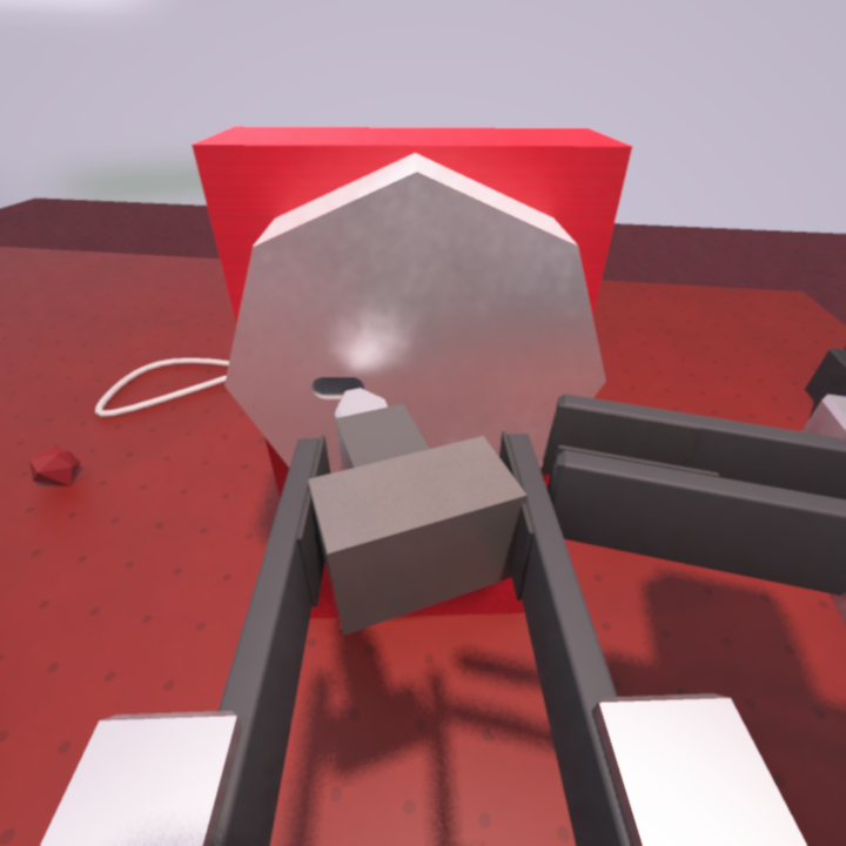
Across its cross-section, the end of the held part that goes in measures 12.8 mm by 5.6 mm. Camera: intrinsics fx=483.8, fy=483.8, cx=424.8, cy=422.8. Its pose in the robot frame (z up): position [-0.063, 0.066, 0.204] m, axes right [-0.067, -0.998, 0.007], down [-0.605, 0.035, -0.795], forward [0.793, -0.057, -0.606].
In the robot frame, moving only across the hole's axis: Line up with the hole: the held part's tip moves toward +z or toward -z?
-z
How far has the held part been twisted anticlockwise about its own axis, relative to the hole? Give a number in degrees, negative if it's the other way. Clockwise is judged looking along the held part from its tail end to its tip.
1
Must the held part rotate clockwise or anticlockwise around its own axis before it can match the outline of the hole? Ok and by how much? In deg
Clockwise, 1 deg
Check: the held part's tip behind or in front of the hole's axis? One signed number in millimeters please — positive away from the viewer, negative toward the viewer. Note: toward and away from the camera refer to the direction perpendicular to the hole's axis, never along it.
-3
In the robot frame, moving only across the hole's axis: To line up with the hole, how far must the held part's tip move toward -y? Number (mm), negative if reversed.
-5
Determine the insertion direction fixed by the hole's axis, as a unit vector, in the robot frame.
[1.00, -0.03, 0.00]
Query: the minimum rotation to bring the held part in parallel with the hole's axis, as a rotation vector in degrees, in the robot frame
[0, 0, -19]
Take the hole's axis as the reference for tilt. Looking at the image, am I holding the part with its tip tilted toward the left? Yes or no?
Yes
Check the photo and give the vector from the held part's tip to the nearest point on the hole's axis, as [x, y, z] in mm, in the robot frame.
[0.2, 4.8, -2.2]
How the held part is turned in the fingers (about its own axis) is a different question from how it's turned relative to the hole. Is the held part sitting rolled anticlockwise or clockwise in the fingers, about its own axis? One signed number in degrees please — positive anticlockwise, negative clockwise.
0
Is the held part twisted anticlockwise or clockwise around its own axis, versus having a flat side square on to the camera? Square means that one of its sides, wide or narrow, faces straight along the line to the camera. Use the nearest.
Clockwise
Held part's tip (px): (353, 393)
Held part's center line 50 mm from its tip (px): (420, 540)
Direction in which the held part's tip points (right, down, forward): [-0.35, -0.58, 0.74]
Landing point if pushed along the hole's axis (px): (355, 380)
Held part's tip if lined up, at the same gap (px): (335, 400)
